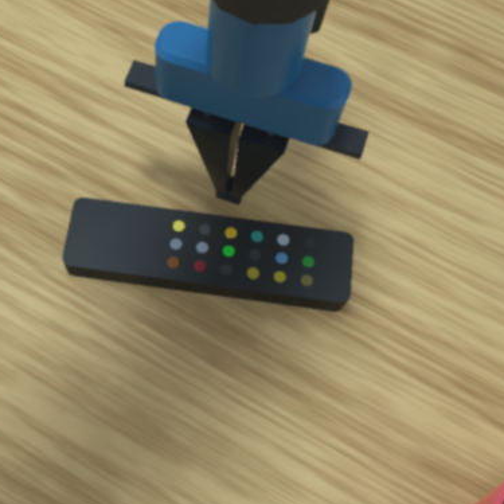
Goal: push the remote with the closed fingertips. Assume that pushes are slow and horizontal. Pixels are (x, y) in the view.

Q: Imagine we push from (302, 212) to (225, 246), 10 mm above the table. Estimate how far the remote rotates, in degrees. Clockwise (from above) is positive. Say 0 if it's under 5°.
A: 12
